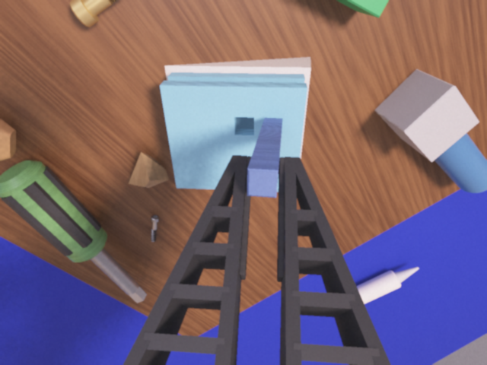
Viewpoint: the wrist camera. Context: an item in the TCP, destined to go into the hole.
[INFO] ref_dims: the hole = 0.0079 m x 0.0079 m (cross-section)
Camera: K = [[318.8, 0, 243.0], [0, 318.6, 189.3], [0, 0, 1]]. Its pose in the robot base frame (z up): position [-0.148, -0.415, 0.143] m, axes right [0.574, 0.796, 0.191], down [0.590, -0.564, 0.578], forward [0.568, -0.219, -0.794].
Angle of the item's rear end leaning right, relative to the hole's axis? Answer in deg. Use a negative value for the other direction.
-4

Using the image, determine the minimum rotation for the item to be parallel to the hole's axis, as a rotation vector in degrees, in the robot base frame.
[4, 11, 3]

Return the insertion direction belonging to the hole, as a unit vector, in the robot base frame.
[0.15, 0.22, -0.96]

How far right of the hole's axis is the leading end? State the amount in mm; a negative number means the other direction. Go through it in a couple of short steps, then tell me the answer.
Leading end at (273, 126), hole at (244, 126)
Gap along the axis ≈ 0.9 mm
Pushed straight in, it lands at (273, 125)
Its miss has a component of 28.6 px right
Scale that way ≈ 2.49 px/mm
Offset = 28.6 / 2.49 = 11.5 mm
So: 11.5

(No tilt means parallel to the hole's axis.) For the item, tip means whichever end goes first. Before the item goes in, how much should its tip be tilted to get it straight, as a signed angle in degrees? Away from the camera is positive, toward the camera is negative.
-11°

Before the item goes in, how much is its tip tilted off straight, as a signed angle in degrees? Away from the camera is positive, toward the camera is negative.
+11°

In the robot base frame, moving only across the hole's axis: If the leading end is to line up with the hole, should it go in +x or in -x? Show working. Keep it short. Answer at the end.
Move right ≈ -11.5 mm, along [0.61, 0.75, 0.26]
Move away from the camera ≈ 1.3 mm, along [0.78, -0.63, -0.02]
x: -11.5 × 0.61 + 1.3 × 0.78 = -6.0 mm
So: -x

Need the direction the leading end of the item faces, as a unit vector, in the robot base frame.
[0.34, 0.14, -0.93]

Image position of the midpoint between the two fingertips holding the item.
(265, 161)

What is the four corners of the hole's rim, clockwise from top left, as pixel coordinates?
(234, 116), (254, 117), (254, 135), (234, 134)

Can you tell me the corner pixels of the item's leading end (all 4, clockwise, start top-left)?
(265, 118), (281, 119), (280, 134), (265, 133)

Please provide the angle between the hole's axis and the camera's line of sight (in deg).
25°

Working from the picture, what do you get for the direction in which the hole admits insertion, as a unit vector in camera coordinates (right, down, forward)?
[0.08, -0.59, 0.80]

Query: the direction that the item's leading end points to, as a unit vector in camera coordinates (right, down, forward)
[0.13, -0.42, 0.90]

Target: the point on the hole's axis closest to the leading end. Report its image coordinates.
(244, 127)
